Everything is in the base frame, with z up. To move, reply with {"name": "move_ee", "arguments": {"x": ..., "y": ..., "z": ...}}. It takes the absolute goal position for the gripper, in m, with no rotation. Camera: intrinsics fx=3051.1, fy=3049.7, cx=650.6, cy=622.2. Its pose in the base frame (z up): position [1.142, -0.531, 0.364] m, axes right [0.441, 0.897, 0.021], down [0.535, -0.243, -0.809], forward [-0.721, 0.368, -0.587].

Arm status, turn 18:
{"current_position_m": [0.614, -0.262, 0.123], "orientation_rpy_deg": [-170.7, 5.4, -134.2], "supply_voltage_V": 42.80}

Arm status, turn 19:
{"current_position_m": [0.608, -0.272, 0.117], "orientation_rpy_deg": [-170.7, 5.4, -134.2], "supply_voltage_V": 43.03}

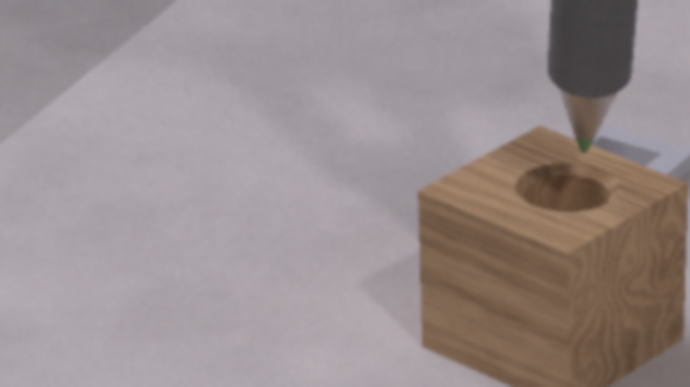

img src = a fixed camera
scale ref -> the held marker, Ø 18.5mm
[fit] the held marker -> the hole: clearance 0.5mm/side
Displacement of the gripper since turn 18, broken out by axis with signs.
[-0.006, -0.010, -0.006]
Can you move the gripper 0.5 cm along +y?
{"name": "move_ee", "arguments": {"x": 0.608, "y": -0.267, "z": 0.117}}
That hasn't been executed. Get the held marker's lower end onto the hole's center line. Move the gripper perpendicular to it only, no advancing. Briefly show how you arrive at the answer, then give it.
Now at [0.608, -0.272, 0.117]
Move by [-0.003, -0.003, 0.000]
x: 0.608 - 0.003 = 0.605
y: -0.272 - 0.003 = -0.275
z: 0.117 + 0.000 = 0.117
Final answer: {"name": "move_ee", "arguments": {"x": 0.605, "y": -0.275, "z": 0.117}}
